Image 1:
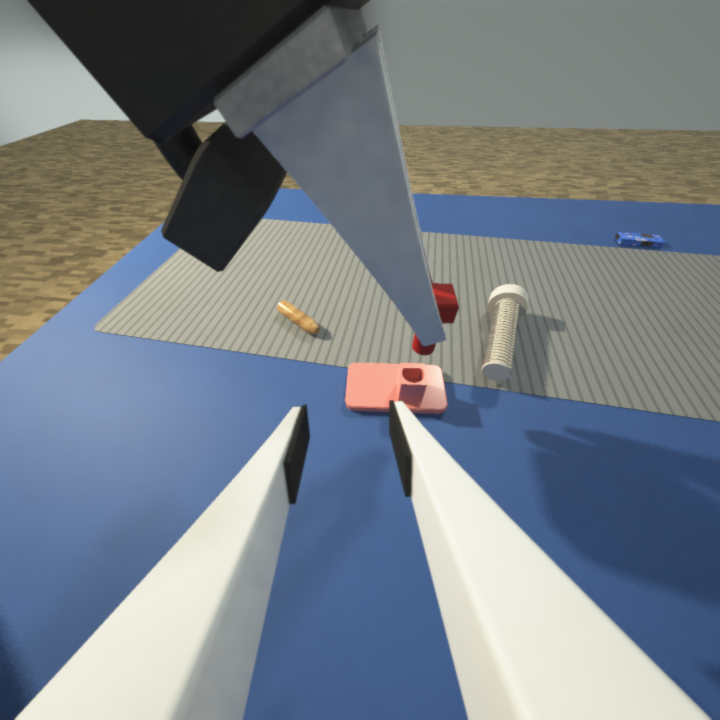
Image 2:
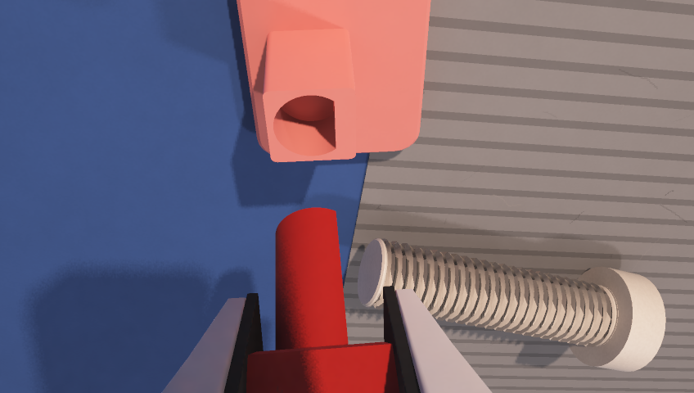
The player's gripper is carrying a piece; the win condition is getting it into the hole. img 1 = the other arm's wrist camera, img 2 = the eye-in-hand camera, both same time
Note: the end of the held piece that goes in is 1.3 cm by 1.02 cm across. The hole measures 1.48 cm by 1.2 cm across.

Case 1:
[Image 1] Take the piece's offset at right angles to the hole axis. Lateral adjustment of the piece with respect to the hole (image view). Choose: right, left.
Left

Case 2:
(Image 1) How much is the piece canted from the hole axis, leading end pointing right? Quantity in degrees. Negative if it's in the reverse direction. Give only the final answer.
-0.5

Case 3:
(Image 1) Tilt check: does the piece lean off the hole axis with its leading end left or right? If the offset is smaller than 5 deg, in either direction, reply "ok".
ok

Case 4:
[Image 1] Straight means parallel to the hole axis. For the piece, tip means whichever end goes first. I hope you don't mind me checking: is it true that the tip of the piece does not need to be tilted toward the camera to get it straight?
Yes
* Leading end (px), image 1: (423, 347)
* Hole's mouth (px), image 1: (413, 373)
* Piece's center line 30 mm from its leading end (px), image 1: (433, 306)
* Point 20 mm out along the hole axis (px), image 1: (417, 353)
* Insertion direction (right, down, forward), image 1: [0.01, 0.63, 0.78]
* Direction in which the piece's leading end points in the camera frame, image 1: [-0.01, 0.65, 0.76]
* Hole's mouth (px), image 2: (311, 126)
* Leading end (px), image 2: (314, 234)
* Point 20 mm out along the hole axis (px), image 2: (313, 198)
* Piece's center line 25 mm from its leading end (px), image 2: (322, 370)
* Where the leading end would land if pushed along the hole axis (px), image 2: (312, 136)
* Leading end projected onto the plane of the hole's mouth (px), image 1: (416, 373)
